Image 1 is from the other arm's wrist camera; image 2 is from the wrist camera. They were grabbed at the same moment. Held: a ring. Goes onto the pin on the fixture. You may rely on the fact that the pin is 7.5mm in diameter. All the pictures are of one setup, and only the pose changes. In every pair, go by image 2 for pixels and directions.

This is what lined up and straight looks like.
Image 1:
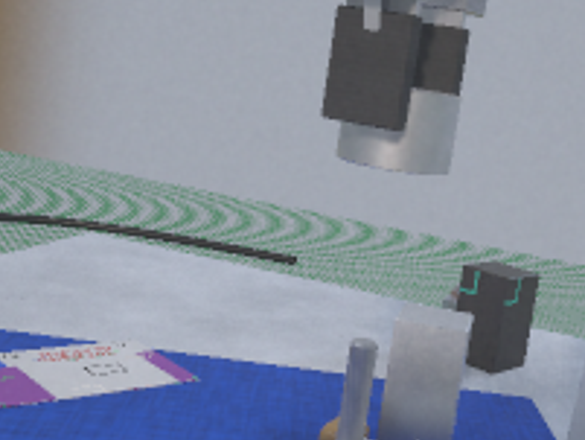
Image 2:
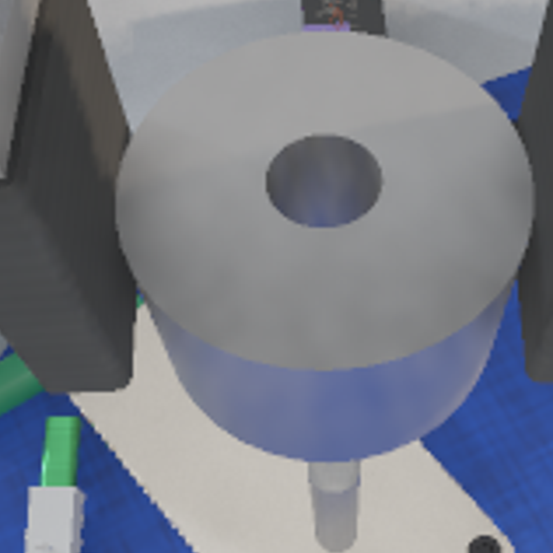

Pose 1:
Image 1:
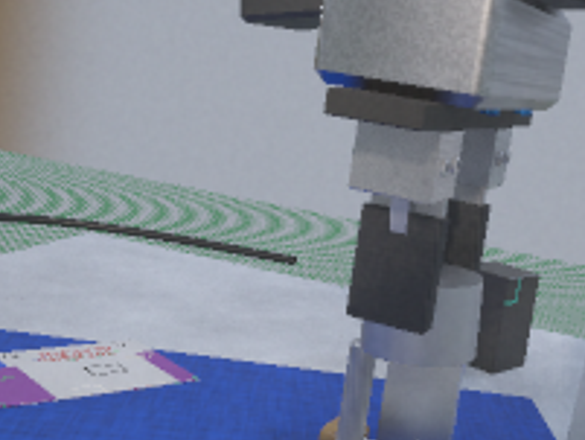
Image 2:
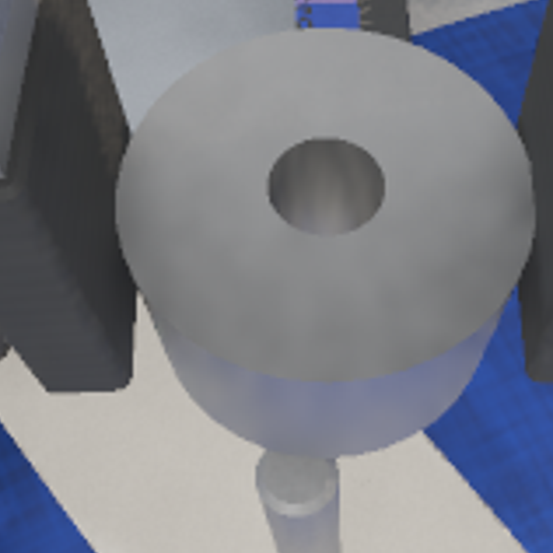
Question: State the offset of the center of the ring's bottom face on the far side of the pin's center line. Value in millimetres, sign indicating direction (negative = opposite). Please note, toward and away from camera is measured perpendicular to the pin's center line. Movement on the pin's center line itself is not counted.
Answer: 16
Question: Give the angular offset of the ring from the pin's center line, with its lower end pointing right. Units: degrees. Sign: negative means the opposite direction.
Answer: -1

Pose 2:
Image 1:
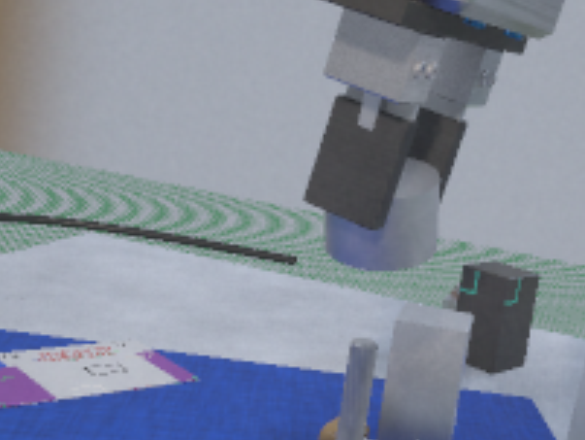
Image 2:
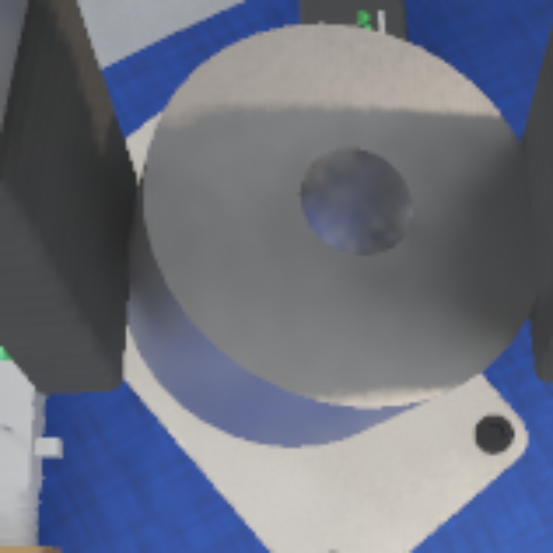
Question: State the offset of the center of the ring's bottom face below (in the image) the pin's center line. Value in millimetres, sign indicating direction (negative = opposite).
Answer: 1
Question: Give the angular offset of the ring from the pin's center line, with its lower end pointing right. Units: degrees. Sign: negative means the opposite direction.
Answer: -17
